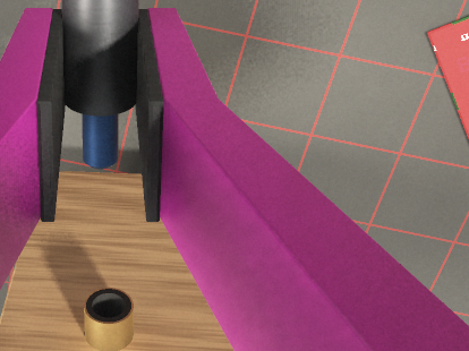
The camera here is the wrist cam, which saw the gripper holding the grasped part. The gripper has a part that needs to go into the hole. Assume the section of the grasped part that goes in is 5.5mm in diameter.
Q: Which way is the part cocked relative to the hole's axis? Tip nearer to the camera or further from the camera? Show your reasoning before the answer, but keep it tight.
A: If it were straight, the part would be seen about 56° from end-on
It's seen about 59° from end-on
Its back end leans 59 - 56 = 3° further from the camera, so its tip points nearer to the camera
=> Nearer
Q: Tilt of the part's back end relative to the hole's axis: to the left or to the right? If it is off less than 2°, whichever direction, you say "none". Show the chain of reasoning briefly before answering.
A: Tip at [100, 162]
20 mm back along its center line: [100, 43]
If it were straight, that would be at [98, 45]
The difference has a component of 2.0 px to the right
At about 6.91 px/mm, that's 2.0 / 6.91 = 0.3 mm
Its back end leans asin(0.3 / 20) = 1° that way, so its tip points to the left
=> none
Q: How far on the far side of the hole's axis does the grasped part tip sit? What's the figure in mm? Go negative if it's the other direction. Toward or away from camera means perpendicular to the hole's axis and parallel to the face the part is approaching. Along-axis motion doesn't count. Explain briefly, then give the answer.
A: Tip at [100, 162], hole at [108, 305]
Gap along the axis ≈ 30.7 mm
Pushed straight in, it lands at [102, 313]
Its miss has a component of 7.7 px nearer to the camera
Scale that way ≈ 4.25 px/mm
Offset = 7.7 / 4.25 = 1.8 mm
=> -1.8
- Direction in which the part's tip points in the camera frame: [0.00, 0.93, 0.38]
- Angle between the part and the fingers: 90°
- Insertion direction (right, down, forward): [0.01, 0.91, 0.42]
